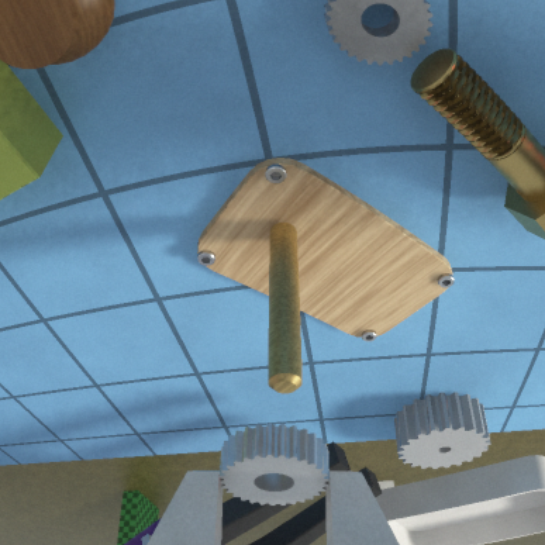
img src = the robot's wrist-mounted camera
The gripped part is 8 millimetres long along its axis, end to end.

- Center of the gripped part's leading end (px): (274, 453)
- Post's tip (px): (285, 387)
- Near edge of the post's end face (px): (285, 381)
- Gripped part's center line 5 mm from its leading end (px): (274, 471)
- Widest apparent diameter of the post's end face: 23 px
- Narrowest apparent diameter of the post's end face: 12 px
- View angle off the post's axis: 57 degrees
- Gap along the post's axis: 19 mm
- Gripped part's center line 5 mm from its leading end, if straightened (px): (274, 472)
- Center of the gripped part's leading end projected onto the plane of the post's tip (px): (275, 387)
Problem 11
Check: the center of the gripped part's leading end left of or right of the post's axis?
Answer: Left
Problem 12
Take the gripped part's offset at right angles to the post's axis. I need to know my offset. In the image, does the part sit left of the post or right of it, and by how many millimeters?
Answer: Left of it, 3 mm
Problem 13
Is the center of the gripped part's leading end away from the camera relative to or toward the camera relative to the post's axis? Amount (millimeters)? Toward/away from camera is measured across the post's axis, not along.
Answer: 0 mm
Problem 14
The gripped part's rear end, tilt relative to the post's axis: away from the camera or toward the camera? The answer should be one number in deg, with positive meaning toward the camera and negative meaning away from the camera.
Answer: 5
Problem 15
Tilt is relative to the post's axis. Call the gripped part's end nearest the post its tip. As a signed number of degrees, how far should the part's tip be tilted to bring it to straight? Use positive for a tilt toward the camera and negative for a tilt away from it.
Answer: +5°
